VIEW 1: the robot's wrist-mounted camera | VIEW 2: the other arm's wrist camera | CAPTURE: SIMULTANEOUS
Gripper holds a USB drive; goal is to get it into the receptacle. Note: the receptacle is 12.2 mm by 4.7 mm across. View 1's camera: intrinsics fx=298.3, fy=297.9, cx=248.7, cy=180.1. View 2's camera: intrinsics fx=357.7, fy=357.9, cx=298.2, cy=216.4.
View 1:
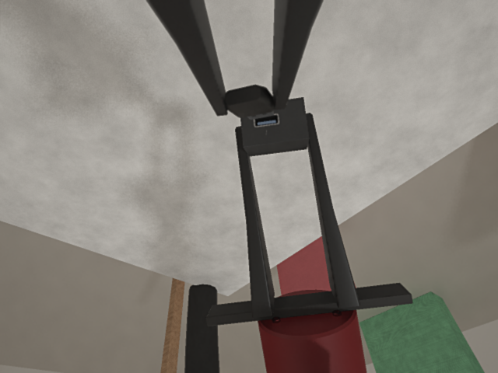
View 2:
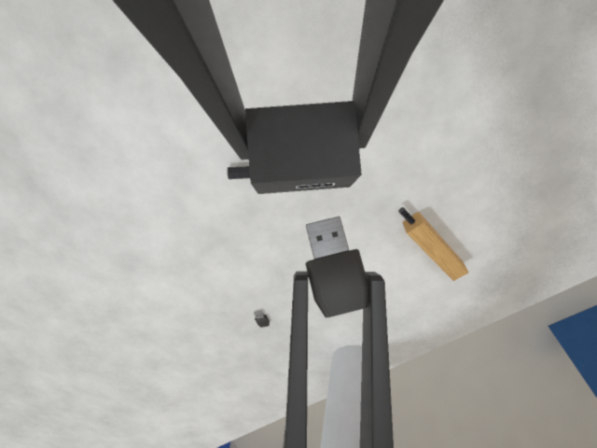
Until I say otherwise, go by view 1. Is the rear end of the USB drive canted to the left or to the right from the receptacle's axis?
Left
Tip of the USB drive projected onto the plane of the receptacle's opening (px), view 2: (319, 185)
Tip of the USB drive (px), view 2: (322, 221)
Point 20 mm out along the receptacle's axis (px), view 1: (263, 106)
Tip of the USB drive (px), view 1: (261, 113)
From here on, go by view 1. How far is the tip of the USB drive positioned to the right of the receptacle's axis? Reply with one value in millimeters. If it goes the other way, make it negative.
-1.4
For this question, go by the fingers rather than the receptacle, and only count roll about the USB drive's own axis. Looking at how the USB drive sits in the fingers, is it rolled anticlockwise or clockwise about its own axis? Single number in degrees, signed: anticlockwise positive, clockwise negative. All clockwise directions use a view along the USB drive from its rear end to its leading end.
1.2
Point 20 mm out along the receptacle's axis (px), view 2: (320, 243)
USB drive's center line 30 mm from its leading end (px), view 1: (243, 95)
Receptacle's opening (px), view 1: (266, 120)
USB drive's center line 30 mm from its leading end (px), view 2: (345, 309)
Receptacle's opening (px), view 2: (315, 185)
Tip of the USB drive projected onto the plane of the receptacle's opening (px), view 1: (263, 121)
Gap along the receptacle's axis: 12.3 mm
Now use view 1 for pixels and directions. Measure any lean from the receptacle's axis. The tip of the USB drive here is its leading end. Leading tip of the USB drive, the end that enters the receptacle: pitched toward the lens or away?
Away
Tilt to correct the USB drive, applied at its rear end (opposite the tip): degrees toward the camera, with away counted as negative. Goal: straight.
-4.7°
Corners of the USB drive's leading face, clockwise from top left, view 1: (249, 111), (273, 106), (274, 115), (250, 120)
